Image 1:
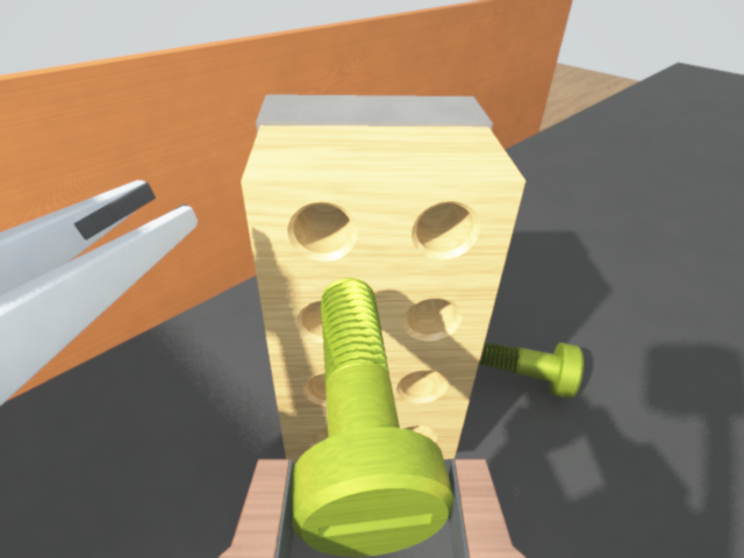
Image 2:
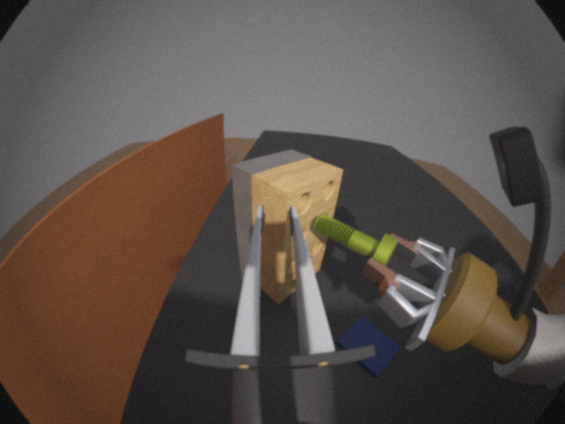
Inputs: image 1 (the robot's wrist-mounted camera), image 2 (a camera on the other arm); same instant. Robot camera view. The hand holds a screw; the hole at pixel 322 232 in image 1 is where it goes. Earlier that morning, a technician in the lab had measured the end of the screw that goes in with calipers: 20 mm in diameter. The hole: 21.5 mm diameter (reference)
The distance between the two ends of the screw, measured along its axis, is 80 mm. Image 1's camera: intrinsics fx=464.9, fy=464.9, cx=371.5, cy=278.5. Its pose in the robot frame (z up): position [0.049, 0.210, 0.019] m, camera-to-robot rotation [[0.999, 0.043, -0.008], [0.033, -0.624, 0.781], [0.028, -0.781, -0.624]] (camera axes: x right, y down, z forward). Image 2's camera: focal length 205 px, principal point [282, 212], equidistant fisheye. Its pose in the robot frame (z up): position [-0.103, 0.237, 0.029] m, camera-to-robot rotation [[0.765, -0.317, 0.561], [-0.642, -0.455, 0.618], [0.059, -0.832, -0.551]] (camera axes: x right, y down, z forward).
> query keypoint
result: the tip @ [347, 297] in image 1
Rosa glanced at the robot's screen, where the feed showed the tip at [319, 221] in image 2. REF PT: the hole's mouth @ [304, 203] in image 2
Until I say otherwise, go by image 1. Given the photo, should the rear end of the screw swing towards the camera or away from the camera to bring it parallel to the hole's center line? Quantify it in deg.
0°

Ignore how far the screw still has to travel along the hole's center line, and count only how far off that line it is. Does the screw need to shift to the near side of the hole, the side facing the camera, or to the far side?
near

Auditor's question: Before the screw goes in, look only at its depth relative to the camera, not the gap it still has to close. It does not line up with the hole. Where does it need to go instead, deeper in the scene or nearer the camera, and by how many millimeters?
Nearer the camera, 17.9 mm

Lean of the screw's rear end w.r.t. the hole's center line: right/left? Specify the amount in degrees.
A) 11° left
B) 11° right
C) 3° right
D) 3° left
C

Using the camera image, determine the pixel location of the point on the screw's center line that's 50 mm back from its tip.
[362, 415]

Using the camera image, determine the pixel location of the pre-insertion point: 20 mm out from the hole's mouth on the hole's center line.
[321, 266]

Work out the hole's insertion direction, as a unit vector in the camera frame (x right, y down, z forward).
[-0.06, -0.62, 0.78]

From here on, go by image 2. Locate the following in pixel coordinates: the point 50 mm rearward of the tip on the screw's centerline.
[361, 243]

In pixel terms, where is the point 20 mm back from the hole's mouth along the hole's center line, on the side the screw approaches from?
[320, 212]

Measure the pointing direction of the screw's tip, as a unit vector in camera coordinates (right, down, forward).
[-0.75, -0.40, 0.52]

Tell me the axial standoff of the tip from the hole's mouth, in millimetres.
15.2 mm

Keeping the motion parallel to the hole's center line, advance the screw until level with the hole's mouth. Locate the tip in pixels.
[307, 215]

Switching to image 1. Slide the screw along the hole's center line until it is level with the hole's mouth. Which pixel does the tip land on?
[347, 271]

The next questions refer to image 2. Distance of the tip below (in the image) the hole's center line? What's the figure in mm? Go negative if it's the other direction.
+9.1

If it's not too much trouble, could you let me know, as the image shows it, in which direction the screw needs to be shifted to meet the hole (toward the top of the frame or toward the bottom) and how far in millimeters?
Toward the top of the frame, 9.1 mm
